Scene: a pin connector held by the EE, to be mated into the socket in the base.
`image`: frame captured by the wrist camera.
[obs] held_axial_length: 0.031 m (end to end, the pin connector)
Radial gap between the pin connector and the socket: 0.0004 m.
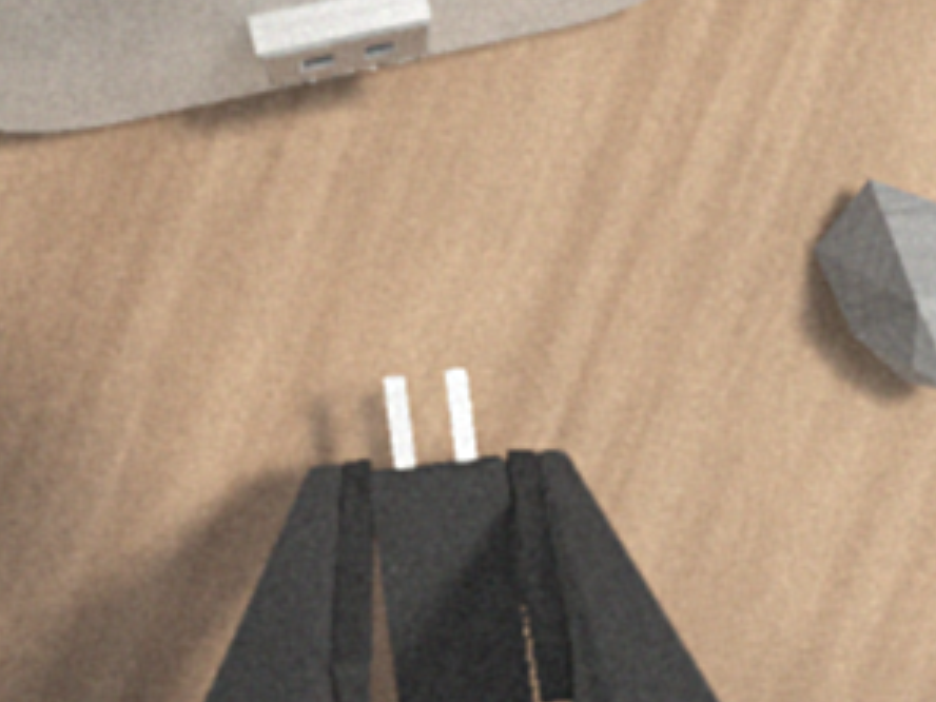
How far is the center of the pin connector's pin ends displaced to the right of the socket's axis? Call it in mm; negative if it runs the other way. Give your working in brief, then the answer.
Tip at (424, 374), socket at (348, 56)
Gap along the axis ≈ 26.2 mm
Pushed straight in, it lands at (349, 59)
Its miss has a component of 0.1 px right
Scale that way ≈ 12.36 px/mm
Offset = 0.1 / 12.36 = 0.0 mm
Answer: 0.0

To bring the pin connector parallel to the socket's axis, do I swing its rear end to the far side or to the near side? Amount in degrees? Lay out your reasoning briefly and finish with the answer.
If it were straight, the pin connector would be seen about 87° from end-on
It's seen about 88° from end-on
Its rear end leans 88 - 87 = 1° to the far side, so its tip points to the near side
Answer: Near side, 1°

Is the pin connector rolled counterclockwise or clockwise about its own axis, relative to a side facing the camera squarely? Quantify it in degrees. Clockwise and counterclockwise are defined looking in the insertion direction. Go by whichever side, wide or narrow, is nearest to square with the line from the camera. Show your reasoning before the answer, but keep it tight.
Across its tip, its midline runs from (384, 379) to (464, 369)
Square to the camera, that would run from (384, 379) to (464, 369)
So it's rolled about 0°
Answer: 0°

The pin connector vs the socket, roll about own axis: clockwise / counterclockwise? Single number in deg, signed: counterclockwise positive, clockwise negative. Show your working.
Across its tip, its midline runs from (384, 379) to (464, 369)
Matched to the socket, that would run from (384, 379) to (464, 369)
So it's rolled about 0°
Answer: 0

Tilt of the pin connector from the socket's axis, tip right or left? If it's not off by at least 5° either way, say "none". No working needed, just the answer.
Right

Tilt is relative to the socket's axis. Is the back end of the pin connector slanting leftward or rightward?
It slants leftward.
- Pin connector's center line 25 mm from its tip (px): (462, 670)
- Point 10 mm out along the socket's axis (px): (378, 179)
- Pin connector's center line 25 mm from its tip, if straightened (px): (494, 665)
